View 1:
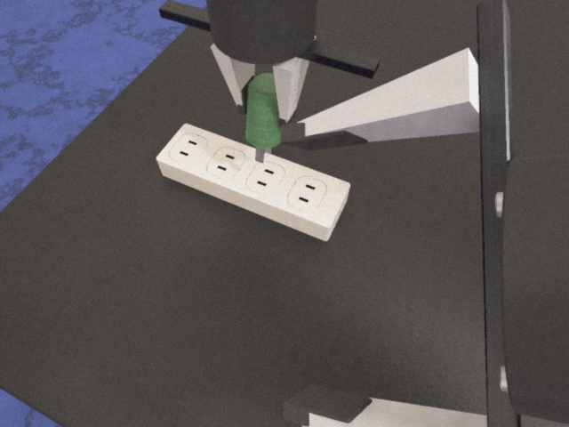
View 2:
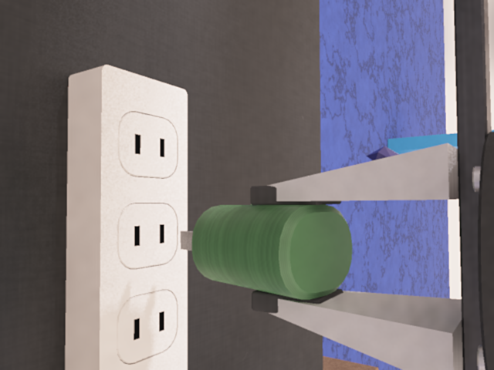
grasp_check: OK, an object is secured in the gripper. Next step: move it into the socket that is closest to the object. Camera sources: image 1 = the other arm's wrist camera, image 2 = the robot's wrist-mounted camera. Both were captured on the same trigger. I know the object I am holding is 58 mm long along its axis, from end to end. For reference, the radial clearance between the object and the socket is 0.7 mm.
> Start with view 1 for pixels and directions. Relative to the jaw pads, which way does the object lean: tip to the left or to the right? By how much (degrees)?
0°

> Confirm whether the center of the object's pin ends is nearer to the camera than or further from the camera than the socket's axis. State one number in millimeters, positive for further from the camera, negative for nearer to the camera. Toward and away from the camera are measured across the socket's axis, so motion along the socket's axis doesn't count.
-0.1

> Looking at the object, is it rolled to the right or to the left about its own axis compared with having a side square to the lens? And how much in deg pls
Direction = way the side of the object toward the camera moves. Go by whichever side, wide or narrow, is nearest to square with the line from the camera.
23° left

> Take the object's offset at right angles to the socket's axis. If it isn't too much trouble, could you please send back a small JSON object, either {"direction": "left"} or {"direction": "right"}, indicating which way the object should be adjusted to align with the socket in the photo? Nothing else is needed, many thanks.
{"direction": "right"}

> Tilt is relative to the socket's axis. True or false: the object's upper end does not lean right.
false

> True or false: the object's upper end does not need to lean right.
true

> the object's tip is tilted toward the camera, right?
yes

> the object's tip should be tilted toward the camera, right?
no
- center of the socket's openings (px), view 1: (265, 177)
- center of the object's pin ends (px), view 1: (263, 157)
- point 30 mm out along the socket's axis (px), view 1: (264, 151)
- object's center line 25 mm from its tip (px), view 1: (266, 127)
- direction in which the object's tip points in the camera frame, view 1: [-0.11, 0.72, 0.69]
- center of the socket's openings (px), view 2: (150, 234)
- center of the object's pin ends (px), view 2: (196, 238)
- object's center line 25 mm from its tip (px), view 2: (241, 243)
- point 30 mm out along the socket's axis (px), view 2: (209, 237)
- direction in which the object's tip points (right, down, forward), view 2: [-0.66, 0.03, 0.75]
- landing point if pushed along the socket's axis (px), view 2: (150, 236)
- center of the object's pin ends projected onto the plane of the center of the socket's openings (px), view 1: (264, 177)

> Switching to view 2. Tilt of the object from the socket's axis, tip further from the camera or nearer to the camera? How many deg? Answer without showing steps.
15° further

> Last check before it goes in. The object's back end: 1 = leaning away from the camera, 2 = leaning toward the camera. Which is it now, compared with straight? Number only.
2
